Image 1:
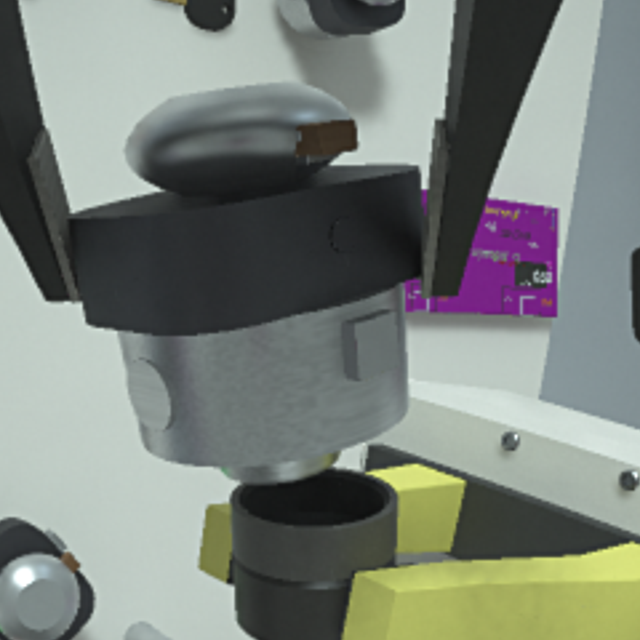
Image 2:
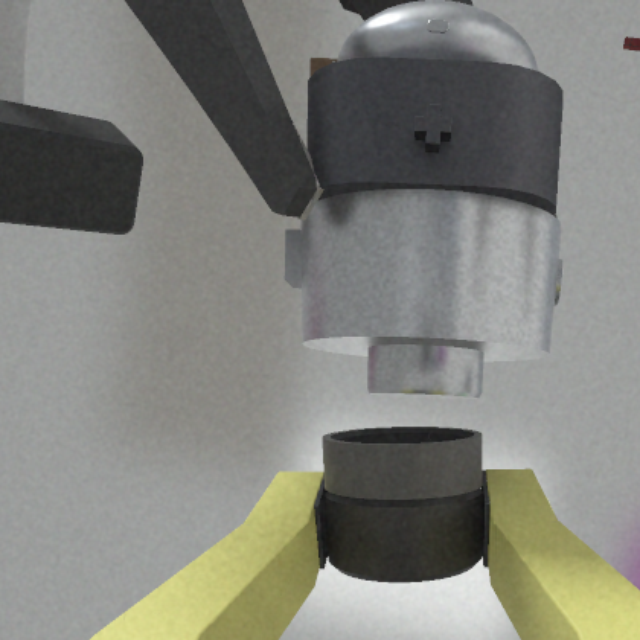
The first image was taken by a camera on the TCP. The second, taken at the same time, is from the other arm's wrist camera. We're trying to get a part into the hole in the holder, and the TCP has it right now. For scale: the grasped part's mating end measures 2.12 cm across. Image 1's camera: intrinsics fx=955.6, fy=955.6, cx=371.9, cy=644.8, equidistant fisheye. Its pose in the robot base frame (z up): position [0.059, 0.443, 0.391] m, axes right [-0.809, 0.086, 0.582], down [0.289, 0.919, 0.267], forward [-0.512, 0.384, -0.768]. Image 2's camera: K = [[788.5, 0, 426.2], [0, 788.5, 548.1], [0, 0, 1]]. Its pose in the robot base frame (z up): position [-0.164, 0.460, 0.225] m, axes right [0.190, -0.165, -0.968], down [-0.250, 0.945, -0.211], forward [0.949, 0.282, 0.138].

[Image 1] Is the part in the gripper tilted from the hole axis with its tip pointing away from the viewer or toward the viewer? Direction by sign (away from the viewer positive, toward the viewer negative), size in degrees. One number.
1

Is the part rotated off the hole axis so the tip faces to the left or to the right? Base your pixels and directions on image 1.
Right

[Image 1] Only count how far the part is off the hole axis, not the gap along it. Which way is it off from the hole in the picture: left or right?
Left

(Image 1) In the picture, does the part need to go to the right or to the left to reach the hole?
It needs to go to the right.
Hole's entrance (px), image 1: (314, 495)
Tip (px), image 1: (280, 459)
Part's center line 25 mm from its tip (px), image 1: (261, 316)
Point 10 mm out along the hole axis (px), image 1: (314, 440)
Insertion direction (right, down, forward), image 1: [-0.02, 0.85, 0.52]
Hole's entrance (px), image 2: (402, 434)
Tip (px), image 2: (424, 396)
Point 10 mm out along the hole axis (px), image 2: (401, 378)
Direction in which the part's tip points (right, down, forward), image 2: [-0.04, 0.99, 0.16]
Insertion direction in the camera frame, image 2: [0.02, 0.97, 0.25]
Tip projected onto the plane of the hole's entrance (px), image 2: (424, 432)
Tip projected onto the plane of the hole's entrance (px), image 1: (281, 495)

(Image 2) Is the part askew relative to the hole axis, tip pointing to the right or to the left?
Left

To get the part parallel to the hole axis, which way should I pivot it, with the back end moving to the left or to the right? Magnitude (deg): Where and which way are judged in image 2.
Left, 3°
